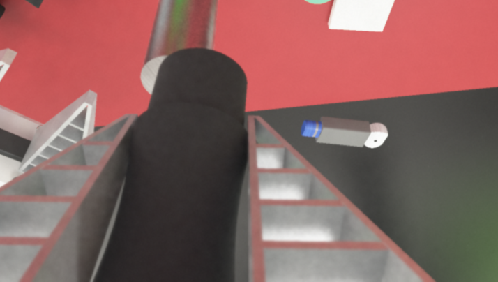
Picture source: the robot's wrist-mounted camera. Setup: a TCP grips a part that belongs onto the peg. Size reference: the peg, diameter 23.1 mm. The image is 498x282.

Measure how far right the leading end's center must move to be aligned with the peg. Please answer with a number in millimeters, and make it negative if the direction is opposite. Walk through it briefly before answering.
Leading end at (202, 81), peg at (175, 81)
Gap along the axis ≈ 7.2 mm
Pushed straight on, it lands at (204, 64)
Its miss has a component of 26.2 px right
Scale that way ≈ 3.11 px/mm
Offset = 26.2 / 3.11 = 8.4 mm
=> -8.4
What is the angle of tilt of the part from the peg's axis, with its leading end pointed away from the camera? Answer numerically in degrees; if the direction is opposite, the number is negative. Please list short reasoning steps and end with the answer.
Leading end at (202, 81)
50 mm back along its center line: (174, 237)
If it were straight, that would be at (185, 237)
The difference has a component of 1.3 px away from the camera
At about 1.78 px/mm, that's 1.3 / 1.78 = 0.7 mm
Its tail end leans asin(0.7 / 50) = 1° that way, so its leading end points toward the camera
=> -1
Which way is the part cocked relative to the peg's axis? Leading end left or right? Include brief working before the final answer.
Leading end at (202, 81)
50 mm back along its center line: (174, 237)
If it were straight, that would be at (185, 237)
The difference has a component of 10.8 px left
At about 4.39 px/mm, that's 10.8 / 4.39 = 2.5 mm
Its tail end leans asin(2.5 / 50) = 3° that way, so its leading end points right
=> right
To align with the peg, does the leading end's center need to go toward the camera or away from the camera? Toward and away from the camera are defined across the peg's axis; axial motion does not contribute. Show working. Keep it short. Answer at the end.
Leading end at (202, 81), peg at (175, 81)
Gap along the axis ≈ 7.2 mm
Pushed straight on, it lands at (204, 64)
Its miss has a component of 20.5 px toward the camera
Scale that way ≈ 2.18 px/mm
Offset = 20.5 / 2.18 = 9.4 mm
=> away
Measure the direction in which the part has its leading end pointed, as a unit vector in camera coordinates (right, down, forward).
[0.07, -0.77, 0.64]
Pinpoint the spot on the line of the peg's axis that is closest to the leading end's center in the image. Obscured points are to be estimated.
(173, 97)
